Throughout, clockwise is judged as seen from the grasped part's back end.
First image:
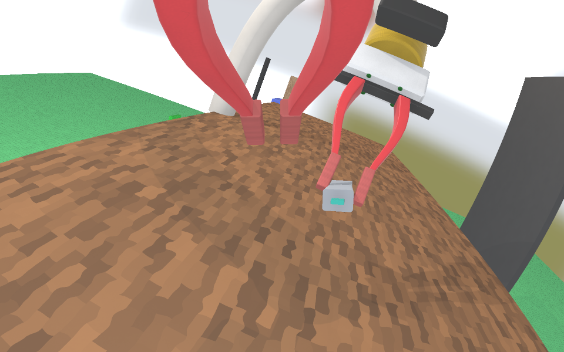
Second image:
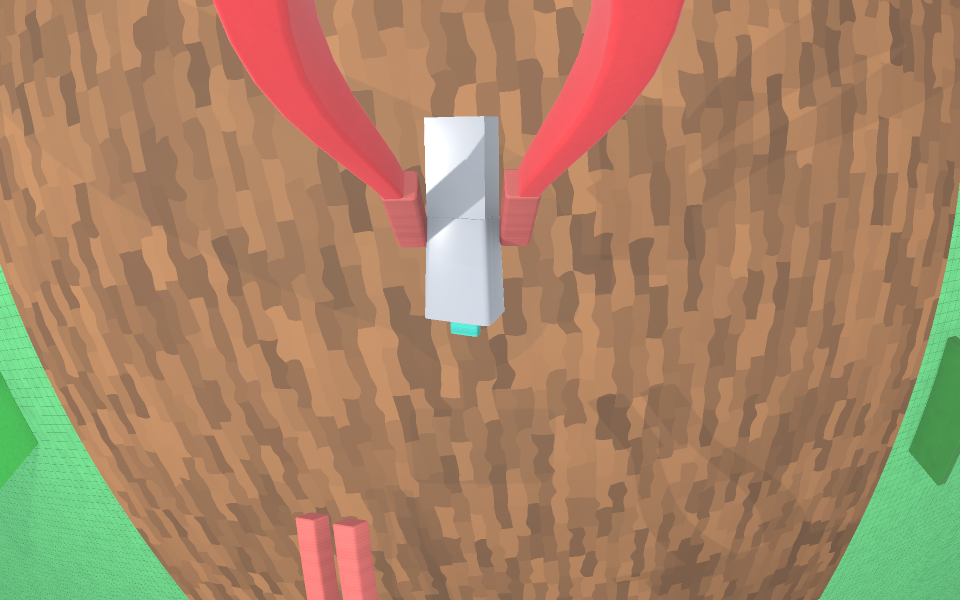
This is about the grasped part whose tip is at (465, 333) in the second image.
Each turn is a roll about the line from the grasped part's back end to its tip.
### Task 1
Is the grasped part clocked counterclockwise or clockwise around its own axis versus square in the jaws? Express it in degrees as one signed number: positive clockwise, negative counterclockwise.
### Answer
21
